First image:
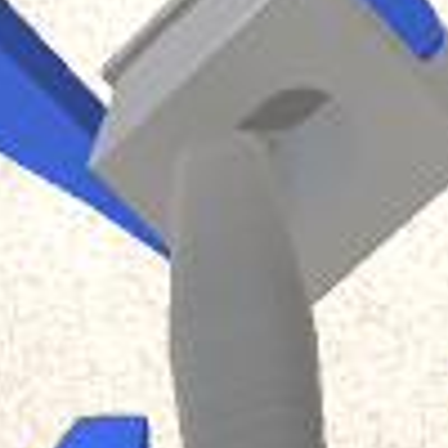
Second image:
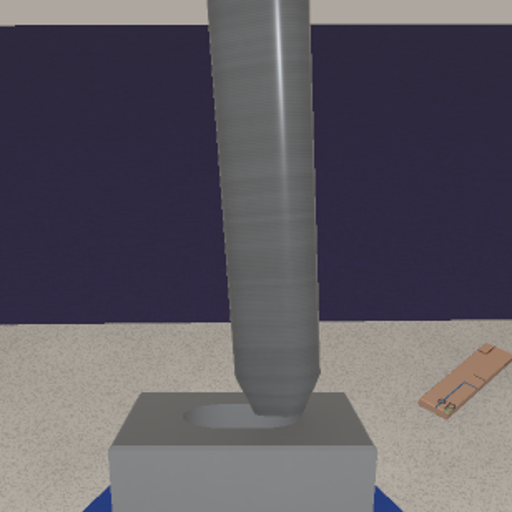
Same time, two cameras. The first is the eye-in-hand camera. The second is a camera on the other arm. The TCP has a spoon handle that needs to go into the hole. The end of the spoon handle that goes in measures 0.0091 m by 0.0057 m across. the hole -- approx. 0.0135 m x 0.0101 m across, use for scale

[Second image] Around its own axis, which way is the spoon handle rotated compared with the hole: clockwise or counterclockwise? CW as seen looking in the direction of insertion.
clockwise
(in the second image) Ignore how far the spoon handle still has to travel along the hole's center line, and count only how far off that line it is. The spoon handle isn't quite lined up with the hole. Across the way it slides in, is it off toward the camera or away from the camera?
toward
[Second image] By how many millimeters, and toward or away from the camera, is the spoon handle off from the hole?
4 mm toward the camera.
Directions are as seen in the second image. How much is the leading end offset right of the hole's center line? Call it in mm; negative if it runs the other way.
+4
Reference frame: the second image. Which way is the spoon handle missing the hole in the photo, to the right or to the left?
It's missing it to the right.
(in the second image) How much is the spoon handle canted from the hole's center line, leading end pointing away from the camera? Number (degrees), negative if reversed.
0
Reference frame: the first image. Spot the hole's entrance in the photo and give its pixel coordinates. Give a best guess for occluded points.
[287, 159]
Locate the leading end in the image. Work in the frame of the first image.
[221, 159]
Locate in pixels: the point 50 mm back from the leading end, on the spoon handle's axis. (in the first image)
[241, 333]
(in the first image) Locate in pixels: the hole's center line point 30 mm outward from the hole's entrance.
[288, 266]
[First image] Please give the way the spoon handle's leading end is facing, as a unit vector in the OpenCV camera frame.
[-0.05, -0.36, 0.93]
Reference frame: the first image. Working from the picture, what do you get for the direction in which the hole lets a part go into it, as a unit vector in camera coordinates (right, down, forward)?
[0.01, -0.40, 0.92]
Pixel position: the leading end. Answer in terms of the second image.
[279, 412]
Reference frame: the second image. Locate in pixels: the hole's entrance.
[242, 415]
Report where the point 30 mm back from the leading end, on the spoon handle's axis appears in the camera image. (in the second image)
[262, 90]
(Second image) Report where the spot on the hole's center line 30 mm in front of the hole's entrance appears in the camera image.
[242, 114]
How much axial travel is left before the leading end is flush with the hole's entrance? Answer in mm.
2 mm
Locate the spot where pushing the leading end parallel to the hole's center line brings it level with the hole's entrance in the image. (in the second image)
[278, 425]
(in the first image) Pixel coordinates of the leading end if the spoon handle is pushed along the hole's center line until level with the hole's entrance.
[222, 155]
